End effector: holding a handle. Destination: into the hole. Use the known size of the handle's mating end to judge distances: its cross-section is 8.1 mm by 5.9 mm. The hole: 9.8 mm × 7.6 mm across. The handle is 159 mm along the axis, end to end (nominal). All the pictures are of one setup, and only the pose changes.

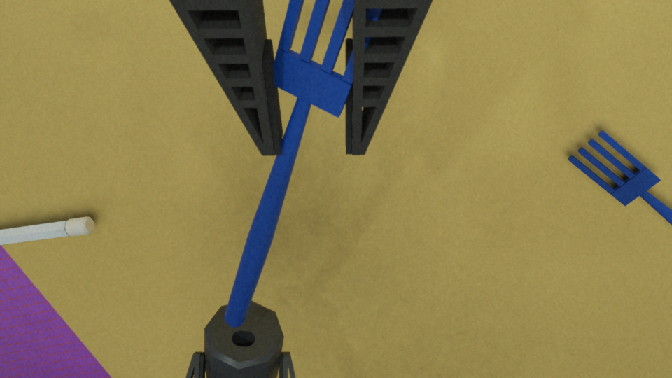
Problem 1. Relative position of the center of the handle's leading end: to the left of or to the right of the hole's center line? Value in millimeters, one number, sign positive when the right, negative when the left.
-5
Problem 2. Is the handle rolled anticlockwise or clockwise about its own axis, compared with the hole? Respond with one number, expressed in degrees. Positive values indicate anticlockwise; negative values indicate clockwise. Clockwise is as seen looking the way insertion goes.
-18.8
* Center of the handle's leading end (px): [232, 322]
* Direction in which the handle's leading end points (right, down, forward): [-0.28, 0.62, 0.73]

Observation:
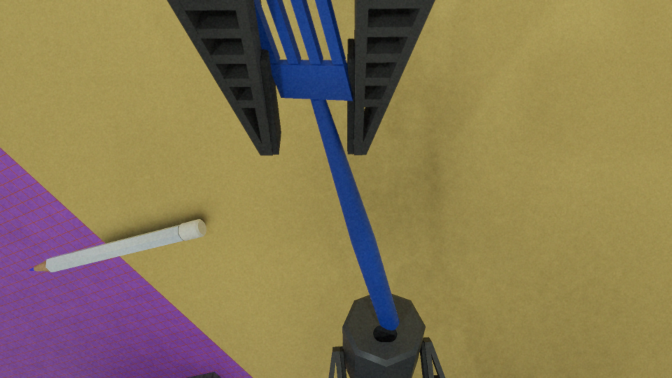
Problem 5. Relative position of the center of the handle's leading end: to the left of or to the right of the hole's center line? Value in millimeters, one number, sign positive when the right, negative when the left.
2
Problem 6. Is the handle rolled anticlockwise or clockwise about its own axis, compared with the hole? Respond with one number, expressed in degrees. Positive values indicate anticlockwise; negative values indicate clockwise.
-17.6
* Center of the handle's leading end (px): [390, 326]
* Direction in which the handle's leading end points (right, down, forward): [0.22, 0.64, 0.74]
